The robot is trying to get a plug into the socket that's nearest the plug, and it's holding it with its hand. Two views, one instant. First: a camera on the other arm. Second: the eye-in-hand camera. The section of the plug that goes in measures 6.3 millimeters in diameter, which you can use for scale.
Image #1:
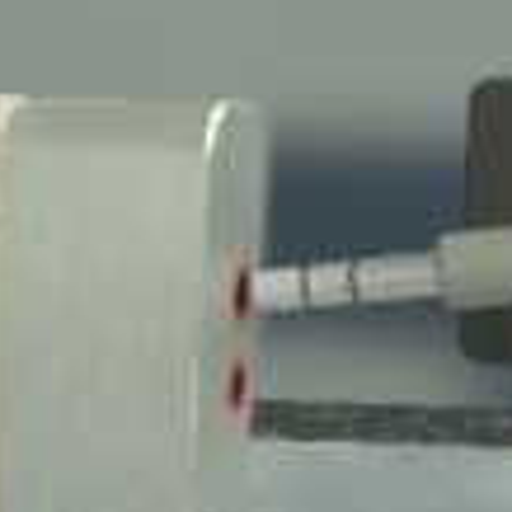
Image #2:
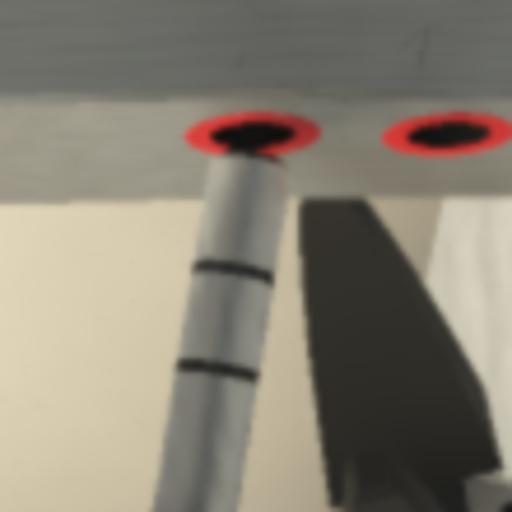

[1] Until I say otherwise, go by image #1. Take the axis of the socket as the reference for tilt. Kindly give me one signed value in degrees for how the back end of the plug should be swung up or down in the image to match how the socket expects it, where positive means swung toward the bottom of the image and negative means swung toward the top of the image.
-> +10°
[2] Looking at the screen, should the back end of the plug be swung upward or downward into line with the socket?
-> downward
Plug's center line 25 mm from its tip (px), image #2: (200,477)
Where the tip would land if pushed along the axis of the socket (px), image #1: (242,291)
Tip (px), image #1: (252,292)
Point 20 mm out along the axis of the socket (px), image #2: (262,390)
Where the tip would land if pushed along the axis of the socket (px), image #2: (252,135)
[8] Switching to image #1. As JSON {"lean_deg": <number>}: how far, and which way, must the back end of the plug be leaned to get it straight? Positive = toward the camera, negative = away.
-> {"lean_deg": -5}
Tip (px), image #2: (252,156)
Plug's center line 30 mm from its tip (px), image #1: (447,272)
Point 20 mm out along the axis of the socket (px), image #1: (369,303)
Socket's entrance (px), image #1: (242,292)
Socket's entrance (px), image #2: (253,135)
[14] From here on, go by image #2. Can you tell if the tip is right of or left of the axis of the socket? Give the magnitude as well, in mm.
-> 0 mm
